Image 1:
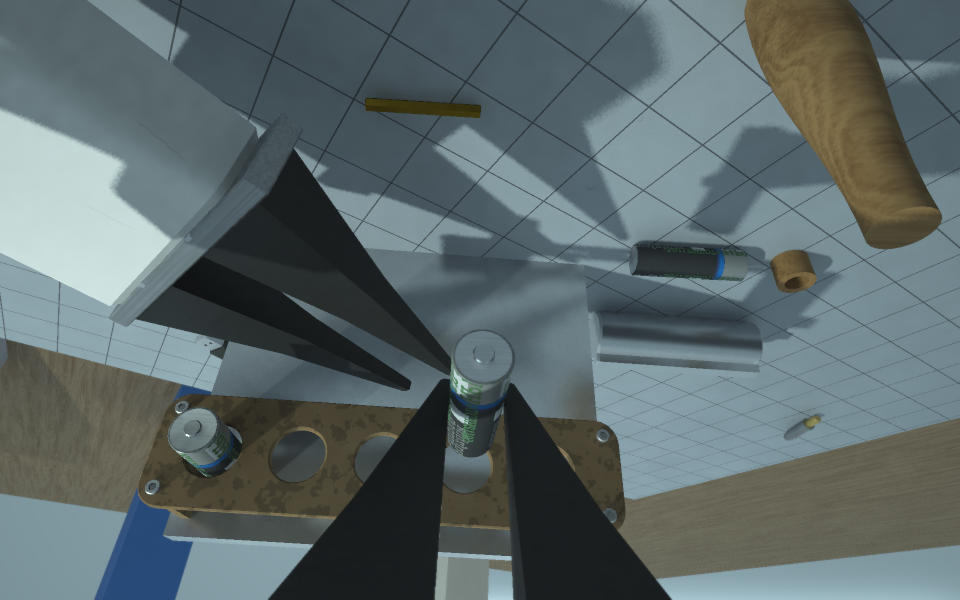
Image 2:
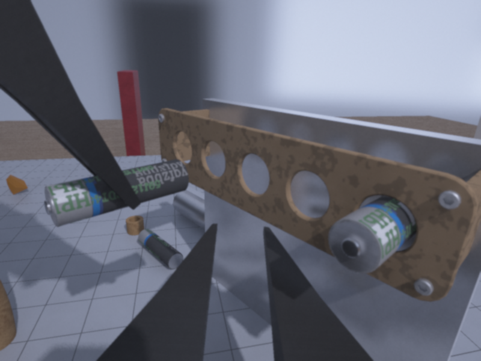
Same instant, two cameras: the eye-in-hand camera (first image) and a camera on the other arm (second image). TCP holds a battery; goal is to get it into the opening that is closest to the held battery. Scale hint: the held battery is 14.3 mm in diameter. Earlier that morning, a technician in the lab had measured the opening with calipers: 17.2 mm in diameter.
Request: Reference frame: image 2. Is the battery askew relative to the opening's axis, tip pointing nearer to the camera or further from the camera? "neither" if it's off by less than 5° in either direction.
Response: neither
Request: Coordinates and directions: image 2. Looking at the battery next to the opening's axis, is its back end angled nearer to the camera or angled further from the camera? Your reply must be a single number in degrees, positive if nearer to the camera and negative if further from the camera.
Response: 0
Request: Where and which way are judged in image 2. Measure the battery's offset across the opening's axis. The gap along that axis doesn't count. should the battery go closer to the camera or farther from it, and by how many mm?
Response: closer to the camera, 2 mm
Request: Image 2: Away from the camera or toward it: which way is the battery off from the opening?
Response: away
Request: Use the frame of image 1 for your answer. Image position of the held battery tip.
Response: (470, 434)
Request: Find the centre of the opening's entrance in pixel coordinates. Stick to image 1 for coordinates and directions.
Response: (464, 465)
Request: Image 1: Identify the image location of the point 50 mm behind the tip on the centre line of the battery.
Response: (483, 355)
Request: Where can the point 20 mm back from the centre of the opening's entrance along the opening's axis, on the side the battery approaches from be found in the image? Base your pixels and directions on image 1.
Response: (467, 444)
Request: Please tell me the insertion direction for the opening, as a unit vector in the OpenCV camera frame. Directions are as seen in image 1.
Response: [-0.07, 0.56, 0.83]
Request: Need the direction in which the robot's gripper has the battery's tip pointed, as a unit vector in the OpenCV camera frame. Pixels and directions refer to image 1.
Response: [-0.07, 0.56, 0.83]
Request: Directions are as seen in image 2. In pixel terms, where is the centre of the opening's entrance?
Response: (212, 159)
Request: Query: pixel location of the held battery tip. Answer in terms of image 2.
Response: (180, 175)
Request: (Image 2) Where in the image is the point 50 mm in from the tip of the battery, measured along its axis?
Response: (50, 207)
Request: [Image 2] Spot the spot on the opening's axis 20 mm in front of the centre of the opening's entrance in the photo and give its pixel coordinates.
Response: (175, 168)
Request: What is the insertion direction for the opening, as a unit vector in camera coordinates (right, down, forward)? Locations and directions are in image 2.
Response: [0.74, -0.22, 0.63]
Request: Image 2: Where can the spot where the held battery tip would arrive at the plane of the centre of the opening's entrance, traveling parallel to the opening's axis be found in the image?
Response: (211, 167)
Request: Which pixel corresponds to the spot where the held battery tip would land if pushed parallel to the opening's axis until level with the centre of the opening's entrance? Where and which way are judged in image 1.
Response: (467, 453)
